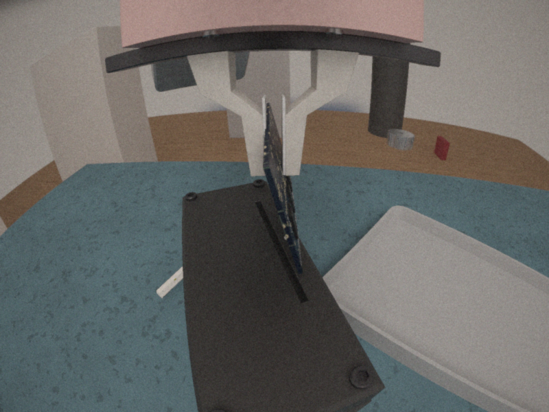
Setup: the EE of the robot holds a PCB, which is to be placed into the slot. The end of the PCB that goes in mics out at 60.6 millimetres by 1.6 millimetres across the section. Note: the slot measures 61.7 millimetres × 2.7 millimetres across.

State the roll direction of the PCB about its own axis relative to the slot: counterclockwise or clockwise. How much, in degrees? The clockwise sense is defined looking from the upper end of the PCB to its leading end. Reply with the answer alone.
clockwise, 17 deg
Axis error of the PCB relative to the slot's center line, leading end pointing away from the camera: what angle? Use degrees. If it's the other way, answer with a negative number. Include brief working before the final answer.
If it were straight, the PCB would be seen about 53° from end-on
It's seen about 50° from end-on
Its upper end leans 53 - 50 = 3° toward the camera, so its leading end points away from the camera
Final answer: 3
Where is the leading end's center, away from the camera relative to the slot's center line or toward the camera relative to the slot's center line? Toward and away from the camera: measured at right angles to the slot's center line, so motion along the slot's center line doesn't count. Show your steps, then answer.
Leading end at x=294, y=217, slot at x=276, y=240
Gap along the axis ≈ 2.0 mm
Pushed straight in, it lands at x=294, y=221
Its miss has a component of 18.7 px away from the camera
Scale that way ≈ 1.53 px/mm
Offset = 18.7 / 1.53 = 12.2 mm
Final answer: away
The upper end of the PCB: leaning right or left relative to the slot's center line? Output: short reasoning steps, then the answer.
Leading end at x=294, y=217
30 mm back along its center line: x=276, y=157
If it were straight, that would be at x=294, y=152
The difference has a component of 17.7 px left
At about 2.72 px/mm, that's 17.7 / 2.72 = 6.5 mm
Its upper end leans asin(6.5 / 30) = 13° that way, so its leading end points right
Final answer: left
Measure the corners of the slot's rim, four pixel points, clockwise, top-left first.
x=255, y=201, x=260, y=200, x=308, y=299, x=300, y=302
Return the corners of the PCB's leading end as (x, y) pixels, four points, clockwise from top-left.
x=288, y=182, x=291, y=181, x=302, y=271, x=298, y=272
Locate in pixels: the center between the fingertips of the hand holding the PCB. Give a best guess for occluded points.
x=275, y=169
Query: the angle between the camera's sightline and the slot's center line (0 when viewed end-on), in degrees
48 deg
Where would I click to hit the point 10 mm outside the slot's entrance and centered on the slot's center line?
x=275, y=220
